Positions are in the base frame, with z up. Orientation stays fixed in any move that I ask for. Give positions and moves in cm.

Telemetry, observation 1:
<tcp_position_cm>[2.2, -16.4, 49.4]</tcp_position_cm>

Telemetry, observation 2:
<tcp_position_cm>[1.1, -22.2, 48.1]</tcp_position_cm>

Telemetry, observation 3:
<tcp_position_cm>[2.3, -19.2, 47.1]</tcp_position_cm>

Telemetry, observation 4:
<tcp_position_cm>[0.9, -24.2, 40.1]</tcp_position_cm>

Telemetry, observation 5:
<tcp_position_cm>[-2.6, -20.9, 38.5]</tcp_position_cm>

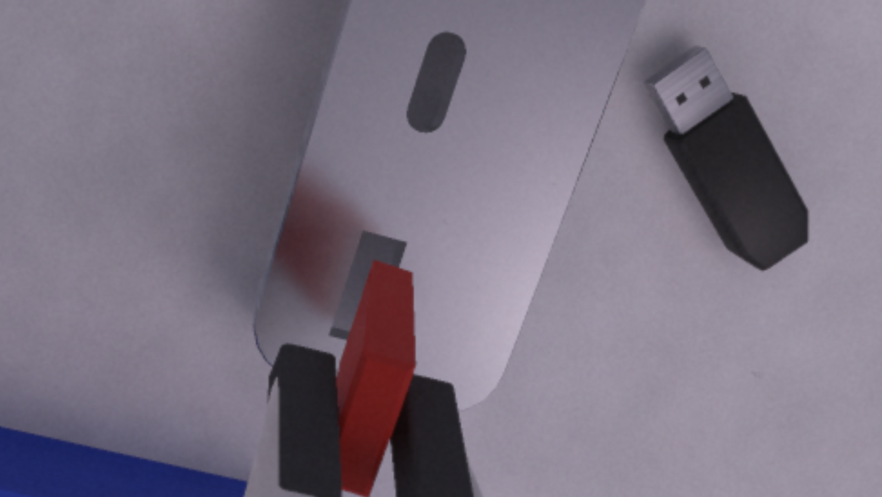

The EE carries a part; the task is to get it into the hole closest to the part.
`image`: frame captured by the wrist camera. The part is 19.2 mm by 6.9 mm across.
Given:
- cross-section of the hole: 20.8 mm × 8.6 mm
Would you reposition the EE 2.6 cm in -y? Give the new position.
[-2.6, -23.5, 38.5]

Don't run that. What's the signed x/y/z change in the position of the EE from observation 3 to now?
[-4.9, -1.7, -8.6]
